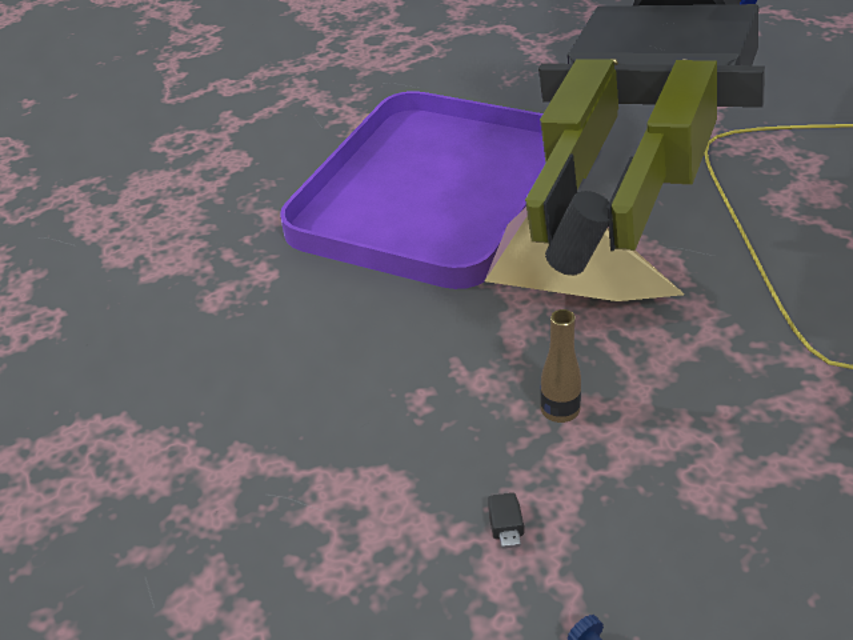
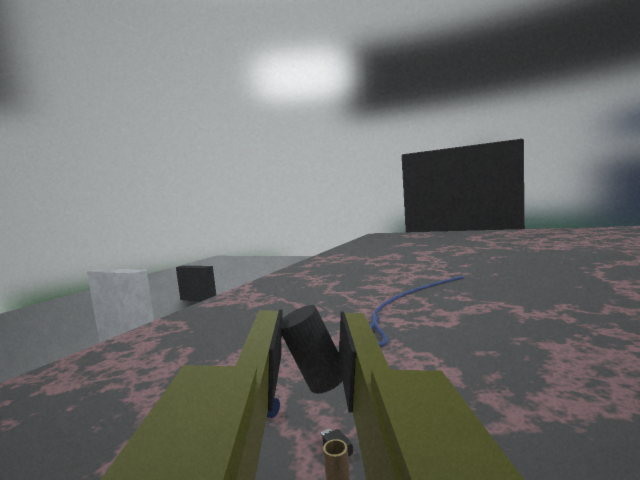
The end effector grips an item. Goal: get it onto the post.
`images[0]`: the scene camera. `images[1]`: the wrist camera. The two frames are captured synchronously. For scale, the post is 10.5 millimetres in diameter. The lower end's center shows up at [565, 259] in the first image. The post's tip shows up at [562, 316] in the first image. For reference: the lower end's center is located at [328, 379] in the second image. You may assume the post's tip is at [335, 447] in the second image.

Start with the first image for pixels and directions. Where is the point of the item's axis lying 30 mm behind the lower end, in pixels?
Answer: [593, 207]
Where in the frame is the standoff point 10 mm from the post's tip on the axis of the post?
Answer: [563, 299]
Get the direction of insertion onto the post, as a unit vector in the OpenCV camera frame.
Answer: [0.07, 0.74, 0.66]
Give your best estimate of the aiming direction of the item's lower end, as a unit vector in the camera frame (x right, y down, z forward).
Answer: [-0.27, 0.64, 0.72]
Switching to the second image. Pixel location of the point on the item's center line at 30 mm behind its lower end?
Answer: [297, 317]
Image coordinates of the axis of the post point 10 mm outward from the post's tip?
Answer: [333, 426]
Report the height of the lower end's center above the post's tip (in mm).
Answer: 31.5 mm
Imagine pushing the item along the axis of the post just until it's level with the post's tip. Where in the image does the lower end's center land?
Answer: [334, 447]
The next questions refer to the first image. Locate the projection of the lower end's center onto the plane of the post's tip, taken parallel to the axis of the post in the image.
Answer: [563, 317]
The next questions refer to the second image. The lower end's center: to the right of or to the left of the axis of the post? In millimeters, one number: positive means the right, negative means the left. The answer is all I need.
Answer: -0.3
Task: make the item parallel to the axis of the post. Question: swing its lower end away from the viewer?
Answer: no
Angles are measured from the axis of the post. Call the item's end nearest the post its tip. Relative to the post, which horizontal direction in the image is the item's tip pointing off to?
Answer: Right
